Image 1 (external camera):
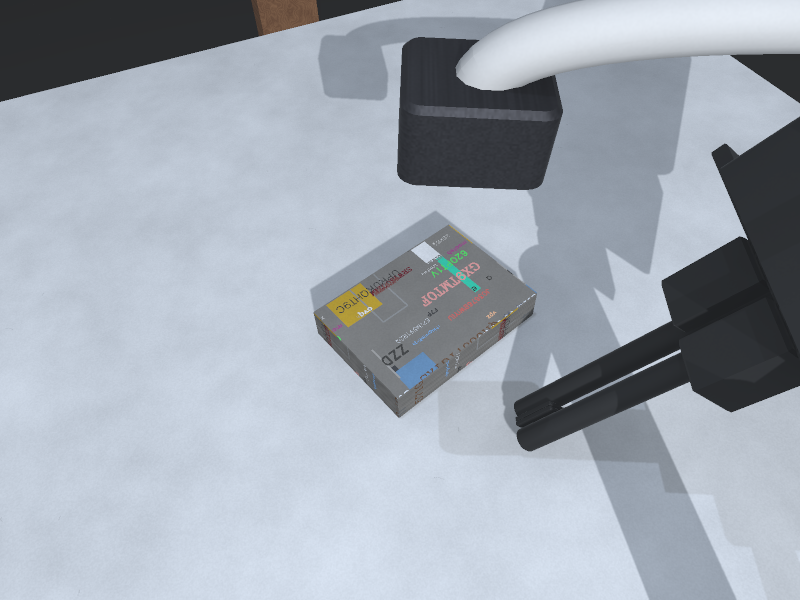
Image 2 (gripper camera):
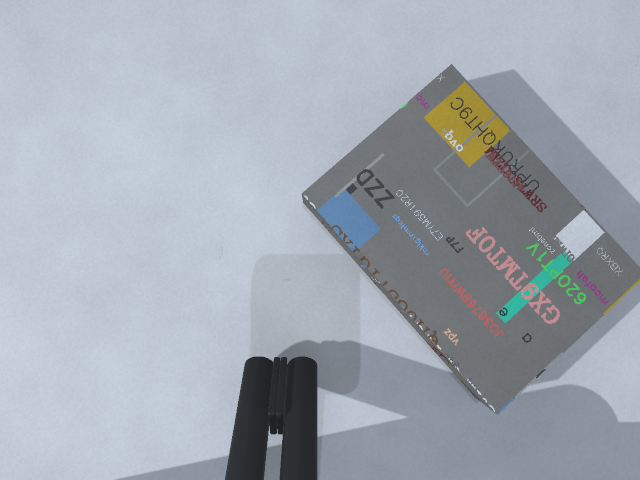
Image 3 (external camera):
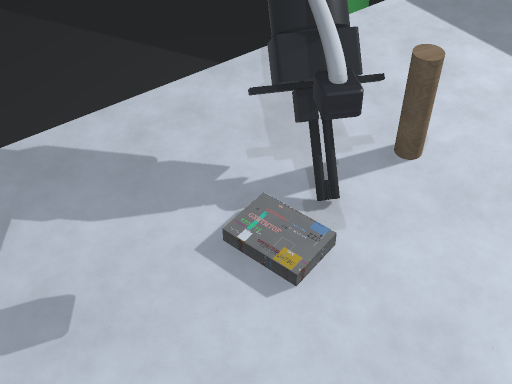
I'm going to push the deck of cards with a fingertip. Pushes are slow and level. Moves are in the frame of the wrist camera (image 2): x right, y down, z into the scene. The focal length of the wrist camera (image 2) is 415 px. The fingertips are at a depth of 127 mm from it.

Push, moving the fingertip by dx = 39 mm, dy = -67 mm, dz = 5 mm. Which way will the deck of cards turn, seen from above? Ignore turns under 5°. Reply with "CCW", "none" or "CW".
CW

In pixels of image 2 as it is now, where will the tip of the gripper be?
(404, 152)

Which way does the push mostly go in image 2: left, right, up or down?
up

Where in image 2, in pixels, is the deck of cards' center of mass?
(463, 236)

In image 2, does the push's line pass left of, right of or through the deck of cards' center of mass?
Left of it
